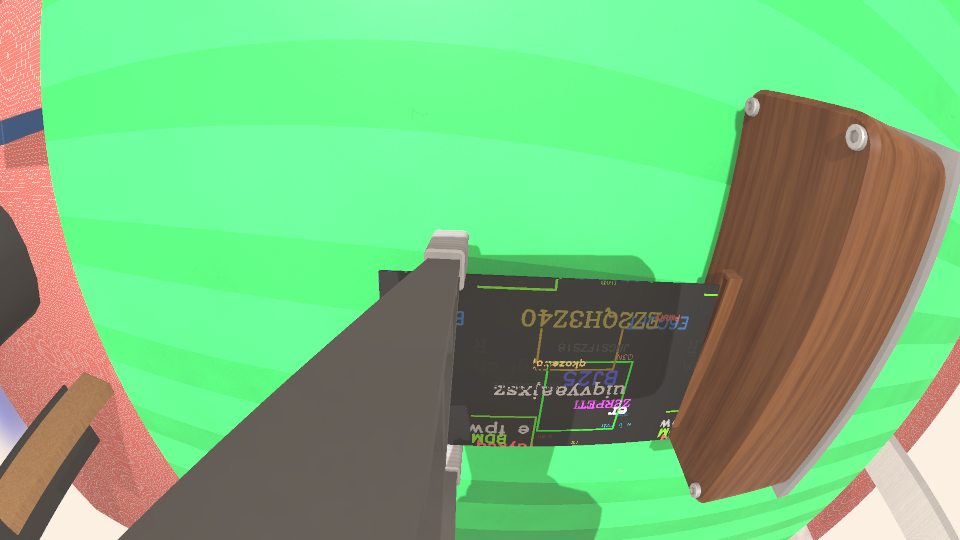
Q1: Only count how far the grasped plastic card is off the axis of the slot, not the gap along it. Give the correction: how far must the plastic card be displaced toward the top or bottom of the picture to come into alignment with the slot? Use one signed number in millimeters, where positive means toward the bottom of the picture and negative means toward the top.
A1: -4 mm
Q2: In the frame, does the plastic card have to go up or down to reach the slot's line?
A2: It has to go up in the frame.
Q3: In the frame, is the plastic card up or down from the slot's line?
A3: It's down from the line in the frame.
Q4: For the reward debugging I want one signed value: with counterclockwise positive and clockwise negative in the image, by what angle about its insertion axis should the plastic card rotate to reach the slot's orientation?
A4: -7°
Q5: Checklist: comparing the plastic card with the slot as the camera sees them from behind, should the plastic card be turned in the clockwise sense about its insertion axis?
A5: Yes
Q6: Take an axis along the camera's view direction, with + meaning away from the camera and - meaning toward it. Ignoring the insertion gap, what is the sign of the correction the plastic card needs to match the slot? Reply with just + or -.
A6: +
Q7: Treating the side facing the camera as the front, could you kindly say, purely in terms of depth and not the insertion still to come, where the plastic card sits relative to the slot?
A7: In front of it
